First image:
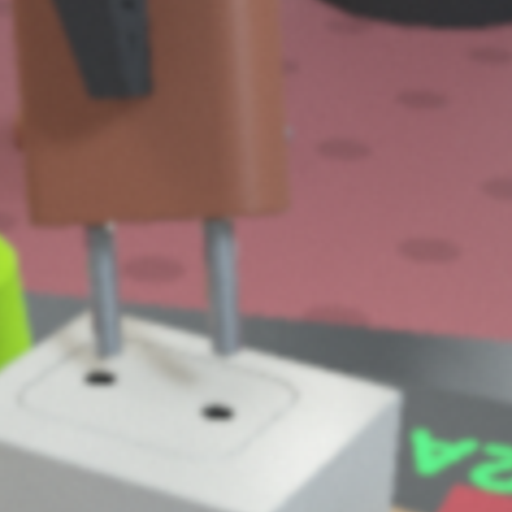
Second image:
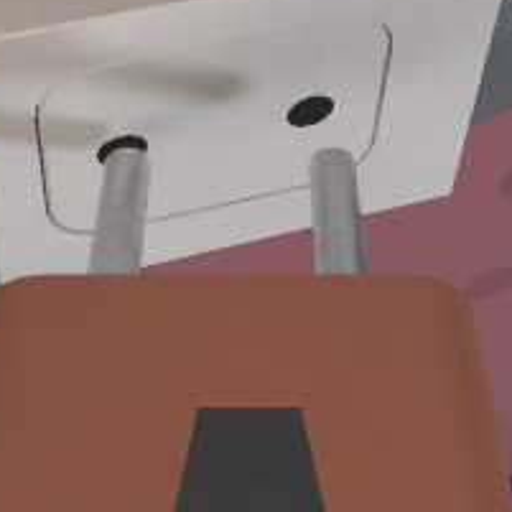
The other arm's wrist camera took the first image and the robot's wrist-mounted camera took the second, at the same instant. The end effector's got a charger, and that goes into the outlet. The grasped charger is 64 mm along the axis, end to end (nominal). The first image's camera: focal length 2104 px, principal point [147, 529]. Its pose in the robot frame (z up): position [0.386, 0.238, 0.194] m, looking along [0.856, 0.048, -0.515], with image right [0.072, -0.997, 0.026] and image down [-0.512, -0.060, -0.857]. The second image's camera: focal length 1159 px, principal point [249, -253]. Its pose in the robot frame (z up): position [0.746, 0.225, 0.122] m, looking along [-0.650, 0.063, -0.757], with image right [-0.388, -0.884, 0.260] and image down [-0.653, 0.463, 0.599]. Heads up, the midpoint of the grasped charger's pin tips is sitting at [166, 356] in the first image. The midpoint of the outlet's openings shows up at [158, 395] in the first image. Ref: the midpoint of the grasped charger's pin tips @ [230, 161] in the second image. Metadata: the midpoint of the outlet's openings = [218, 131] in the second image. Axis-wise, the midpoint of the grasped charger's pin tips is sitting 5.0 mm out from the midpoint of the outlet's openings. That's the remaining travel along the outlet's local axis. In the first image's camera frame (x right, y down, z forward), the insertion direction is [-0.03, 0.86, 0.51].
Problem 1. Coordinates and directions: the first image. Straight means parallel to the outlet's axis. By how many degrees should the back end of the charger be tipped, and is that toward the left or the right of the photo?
6°, toward the right.
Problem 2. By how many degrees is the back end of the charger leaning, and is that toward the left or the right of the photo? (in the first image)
6°, toward the left.
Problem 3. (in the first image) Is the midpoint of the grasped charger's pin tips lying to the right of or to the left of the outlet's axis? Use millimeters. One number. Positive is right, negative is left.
1.0
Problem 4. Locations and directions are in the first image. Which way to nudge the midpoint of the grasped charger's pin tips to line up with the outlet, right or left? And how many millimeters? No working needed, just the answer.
Left, 1.0 mm
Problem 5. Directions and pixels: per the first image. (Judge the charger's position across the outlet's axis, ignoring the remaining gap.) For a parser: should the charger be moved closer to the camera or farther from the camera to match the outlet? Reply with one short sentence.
It should be moved closer to the camera.
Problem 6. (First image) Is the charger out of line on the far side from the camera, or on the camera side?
On the far side from the camera, 2.2 mm.
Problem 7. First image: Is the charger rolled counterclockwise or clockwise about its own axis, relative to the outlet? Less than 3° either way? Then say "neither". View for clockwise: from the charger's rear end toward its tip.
neither
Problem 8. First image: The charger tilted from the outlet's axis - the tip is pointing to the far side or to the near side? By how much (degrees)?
Near side, 21°
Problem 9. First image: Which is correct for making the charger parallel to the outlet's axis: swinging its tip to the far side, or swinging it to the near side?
Far side
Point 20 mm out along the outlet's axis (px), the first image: [162, 264]
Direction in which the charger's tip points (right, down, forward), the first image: [0.07, 0.98, 0.17]
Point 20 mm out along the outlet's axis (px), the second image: [274, 330]
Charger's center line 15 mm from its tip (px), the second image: [227, 293]
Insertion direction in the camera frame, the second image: [-0.26, -0.60, 0.76]
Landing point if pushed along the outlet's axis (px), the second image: [217, 116]
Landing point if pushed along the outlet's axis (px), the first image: [165, 388]
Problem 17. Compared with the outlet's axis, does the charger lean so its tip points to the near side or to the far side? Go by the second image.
Far side
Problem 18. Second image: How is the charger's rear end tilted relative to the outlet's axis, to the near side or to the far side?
Near side
